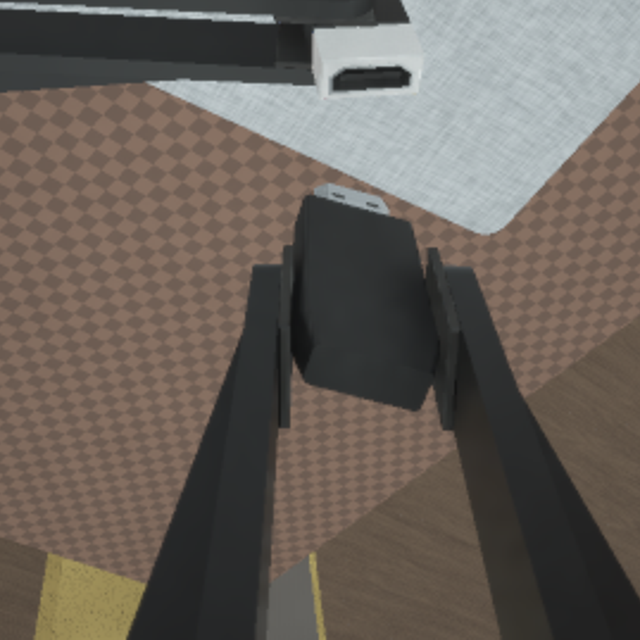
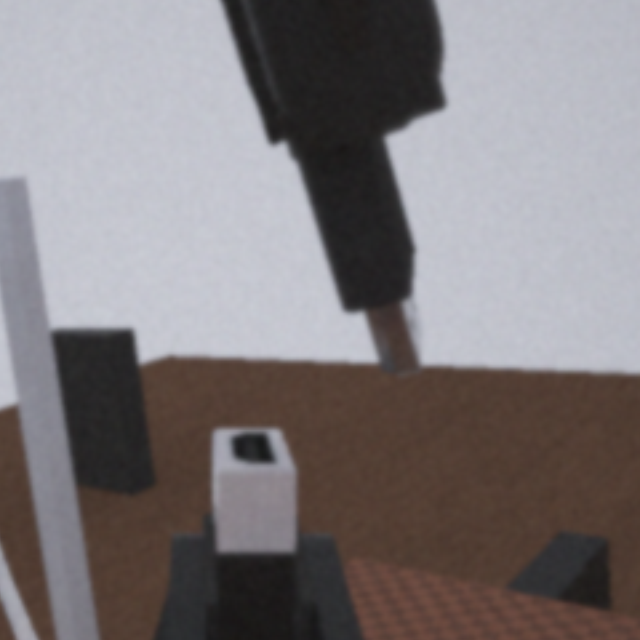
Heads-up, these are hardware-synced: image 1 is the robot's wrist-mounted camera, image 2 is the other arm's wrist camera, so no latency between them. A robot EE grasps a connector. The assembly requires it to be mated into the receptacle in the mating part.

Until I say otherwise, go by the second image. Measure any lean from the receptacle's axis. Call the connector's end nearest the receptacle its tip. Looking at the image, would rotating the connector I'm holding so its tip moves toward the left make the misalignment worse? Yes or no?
No
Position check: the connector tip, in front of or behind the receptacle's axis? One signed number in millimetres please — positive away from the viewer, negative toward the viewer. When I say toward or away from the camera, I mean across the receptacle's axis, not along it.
-2.5
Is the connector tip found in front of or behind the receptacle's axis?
In front
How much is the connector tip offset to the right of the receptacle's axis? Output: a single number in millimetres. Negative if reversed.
17.9
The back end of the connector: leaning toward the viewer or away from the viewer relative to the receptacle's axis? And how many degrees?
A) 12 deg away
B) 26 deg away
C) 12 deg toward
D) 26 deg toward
C
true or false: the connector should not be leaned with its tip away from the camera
true
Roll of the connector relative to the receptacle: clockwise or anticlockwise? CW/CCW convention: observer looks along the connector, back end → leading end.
Clockwise
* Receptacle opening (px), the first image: (371, 78)
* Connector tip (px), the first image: (350, 200)
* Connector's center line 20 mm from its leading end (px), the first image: (356, 260)
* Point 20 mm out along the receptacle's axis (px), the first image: (396, 155)
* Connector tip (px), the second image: (403, 352)
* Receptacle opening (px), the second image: (251, 447)
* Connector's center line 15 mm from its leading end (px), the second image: (368, 232)
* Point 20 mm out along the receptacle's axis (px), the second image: (253, 288)
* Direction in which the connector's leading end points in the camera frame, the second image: [0.33, 0.90, 0.28]
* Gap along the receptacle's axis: 13.0 mm
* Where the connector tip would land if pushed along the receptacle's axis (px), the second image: (399, 459)
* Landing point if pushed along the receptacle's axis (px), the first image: (338, 150)
